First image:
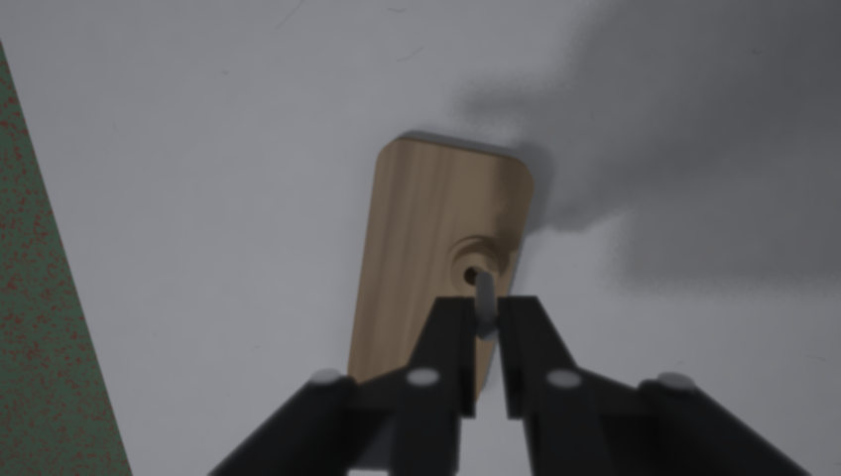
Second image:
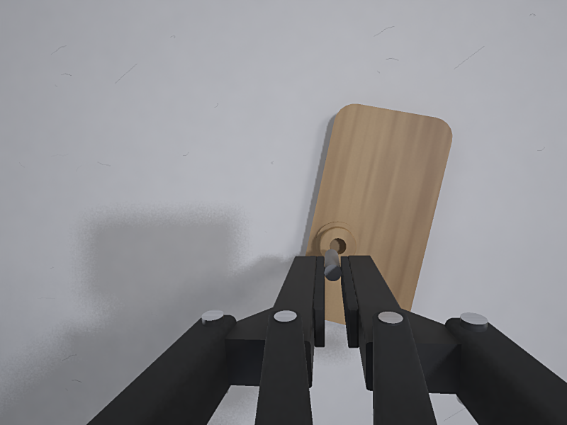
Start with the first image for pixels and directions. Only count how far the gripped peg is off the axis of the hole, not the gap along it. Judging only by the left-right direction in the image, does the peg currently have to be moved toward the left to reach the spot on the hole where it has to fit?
Yes

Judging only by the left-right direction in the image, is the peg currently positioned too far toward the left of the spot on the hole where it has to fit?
No

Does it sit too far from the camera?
No.

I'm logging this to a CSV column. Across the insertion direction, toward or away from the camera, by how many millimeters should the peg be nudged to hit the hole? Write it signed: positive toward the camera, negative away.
-2.5

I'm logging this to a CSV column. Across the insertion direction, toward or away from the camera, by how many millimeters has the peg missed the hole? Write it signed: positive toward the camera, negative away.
2.5
